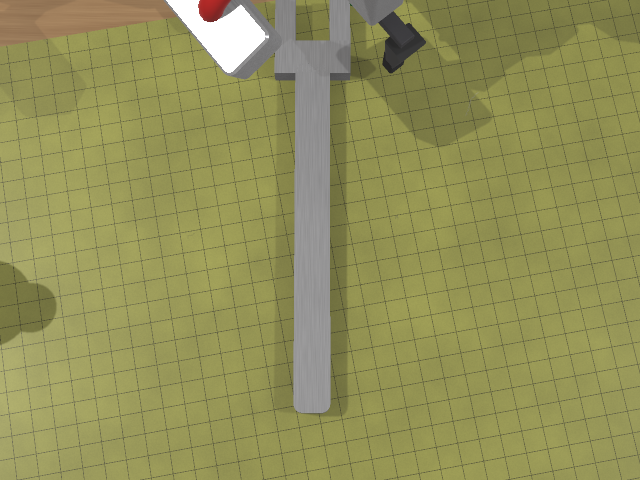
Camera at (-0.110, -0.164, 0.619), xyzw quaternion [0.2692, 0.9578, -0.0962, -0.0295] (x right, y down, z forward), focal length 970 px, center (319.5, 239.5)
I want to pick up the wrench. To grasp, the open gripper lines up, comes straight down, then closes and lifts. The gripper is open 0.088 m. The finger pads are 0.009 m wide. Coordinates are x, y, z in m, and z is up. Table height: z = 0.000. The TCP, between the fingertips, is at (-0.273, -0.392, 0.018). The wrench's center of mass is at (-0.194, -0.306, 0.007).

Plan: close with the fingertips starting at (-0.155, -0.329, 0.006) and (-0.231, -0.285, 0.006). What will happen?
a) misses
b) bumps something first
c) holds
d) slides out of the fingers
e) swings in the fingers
c
